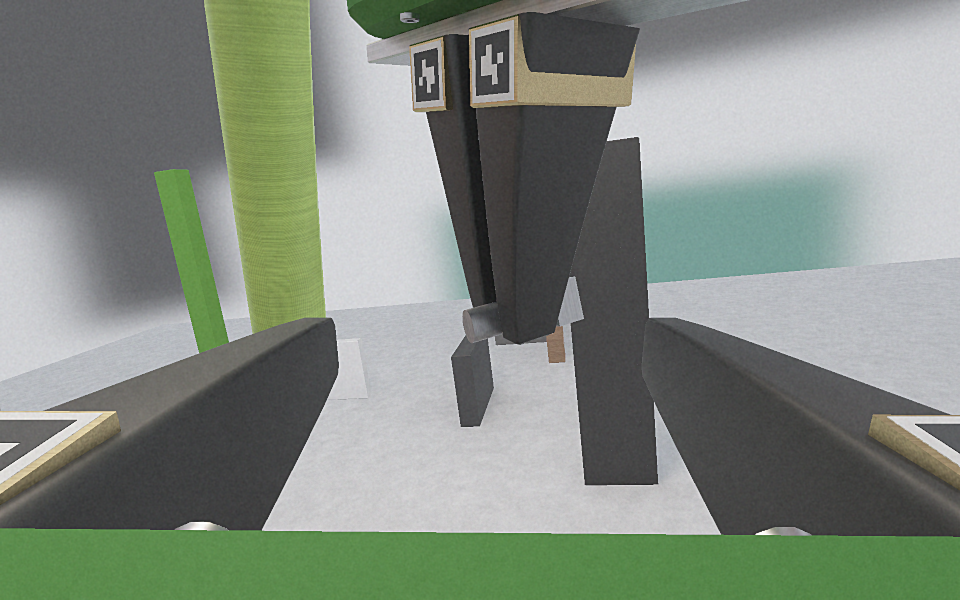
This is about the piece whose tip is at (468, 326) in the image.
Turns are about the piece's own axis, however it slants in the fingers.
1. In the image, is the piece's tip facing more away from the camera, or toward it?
Toward
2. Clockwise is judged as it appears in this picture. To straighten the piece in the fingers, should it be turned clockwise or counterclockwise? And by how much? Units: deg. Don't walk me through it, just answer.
Clockwise, 19.5°
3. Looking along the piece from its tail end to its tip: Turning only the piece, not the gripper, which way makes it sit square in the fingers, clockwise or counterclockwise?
Counterclockwise
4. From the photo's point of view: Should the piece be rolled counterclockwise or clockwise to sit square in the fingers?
Clockwise
